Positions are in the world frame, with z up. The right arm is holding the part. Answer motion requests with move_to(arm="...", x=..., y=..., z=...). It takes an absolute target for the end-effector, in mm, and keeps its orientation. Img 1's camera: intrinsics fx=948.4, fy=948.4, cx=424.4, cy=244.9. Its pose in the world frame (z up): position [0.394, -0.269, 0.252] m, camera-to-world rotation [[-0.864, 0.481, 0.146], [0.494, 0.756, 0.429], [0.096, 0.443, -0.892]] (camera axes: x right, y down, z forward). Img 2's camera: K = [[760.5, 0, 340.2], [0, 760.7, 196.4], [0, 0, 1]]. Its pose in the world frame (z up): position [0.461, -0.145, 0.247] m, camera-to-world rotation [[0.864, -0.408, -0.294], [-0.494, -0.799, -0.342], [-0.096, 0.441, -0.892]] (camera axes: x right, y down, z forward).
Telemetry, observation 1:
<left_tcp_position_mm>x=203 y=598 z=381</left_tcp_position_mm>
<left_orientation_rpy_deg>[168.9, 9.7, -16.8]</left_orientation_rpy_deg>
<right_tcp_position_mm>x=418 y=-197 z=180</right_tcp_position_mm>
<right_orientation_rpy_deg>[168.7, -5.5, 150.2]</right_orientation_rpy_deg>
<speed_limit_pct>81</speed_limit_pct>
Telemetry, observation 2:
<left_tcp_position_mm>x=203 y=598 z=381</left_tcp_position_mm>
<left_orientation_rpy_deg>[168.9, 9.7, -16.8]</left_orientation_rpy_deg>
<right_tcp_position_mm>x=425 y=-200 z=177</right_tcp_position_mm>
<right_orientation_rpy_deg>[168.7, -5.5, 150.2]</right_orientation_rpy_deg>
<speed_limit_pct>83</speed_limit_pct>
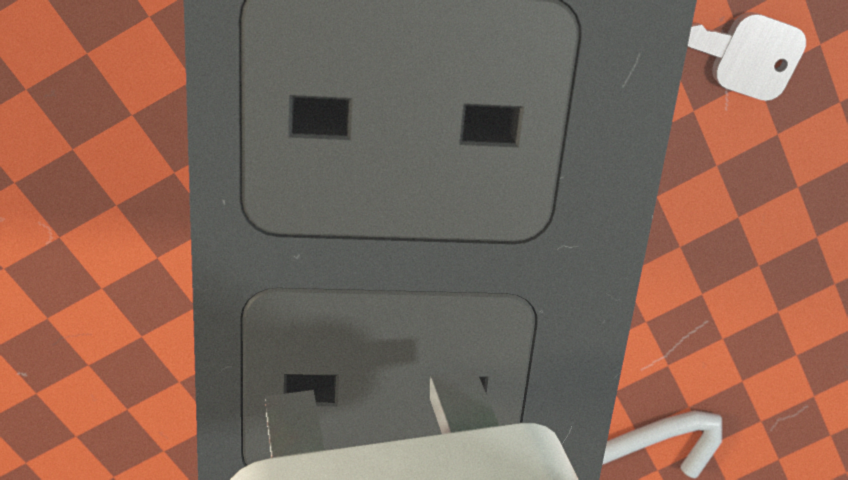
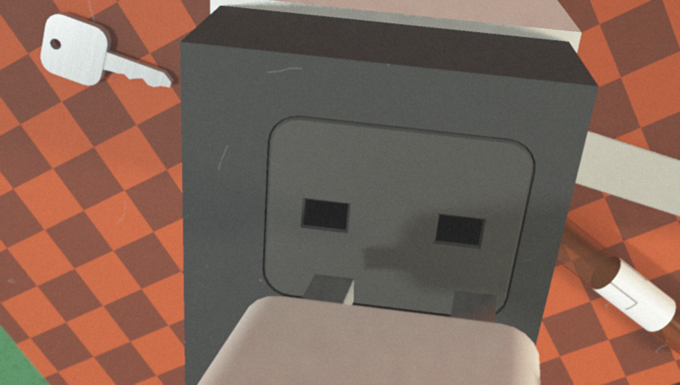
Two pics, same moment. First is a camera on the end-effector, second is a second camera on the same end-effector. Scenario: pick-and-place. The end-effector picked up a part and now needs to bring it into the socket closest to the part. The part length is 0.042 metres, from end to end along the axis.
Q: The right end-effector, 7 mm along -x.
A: move_to(arm="right", x=418, y=-200, z=177)
